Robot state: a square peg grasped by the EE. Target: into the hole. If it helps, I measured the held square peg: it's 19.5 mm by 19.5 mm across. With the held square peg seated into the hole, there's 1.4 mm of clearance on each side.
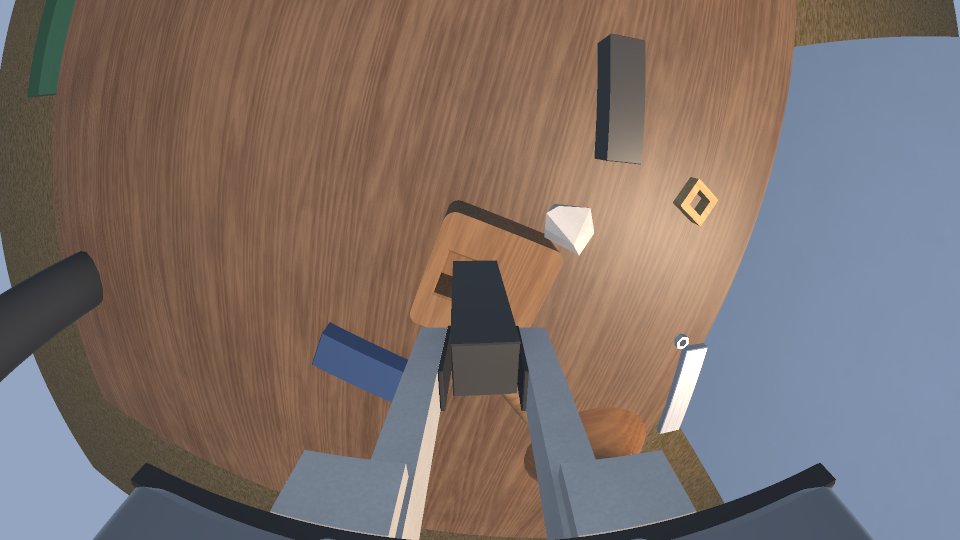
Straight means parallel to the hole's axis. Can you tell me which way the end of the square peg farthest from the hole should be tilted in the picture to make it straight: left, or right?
Left
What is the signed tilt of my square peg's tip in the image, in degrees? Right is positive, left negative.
-2.3°
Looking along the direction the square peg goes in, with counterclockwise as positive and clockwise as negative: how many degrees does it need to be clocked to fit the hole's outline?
-21.9°
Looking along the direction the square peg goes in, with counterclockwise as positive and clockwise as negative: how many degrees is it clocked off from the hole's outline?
21.9°
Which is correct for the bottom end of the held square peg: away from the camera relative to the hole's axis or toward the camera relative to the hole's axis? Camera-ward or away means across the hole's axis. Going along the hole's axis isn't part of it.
Toward
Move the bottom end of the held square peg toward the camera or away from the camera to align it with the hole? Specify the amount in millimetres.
Away, 2.9 mm
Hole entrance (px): (463, 280)
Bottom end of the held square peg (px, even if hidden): (474, 280)
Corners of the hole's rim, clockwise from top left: (449, 252), (493, 268), (476, 307), (433, 292)
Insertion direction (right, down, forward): [-0.03, -0.36, 0.93]
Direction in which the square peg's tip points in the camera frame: [-0.07, -0.38, 0.92]
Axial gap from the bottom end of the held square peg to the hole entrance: 5.8 mm
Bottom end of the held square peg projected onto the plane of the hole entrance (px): (474, 275)
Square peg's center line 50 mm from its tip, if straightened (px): (475, 338)
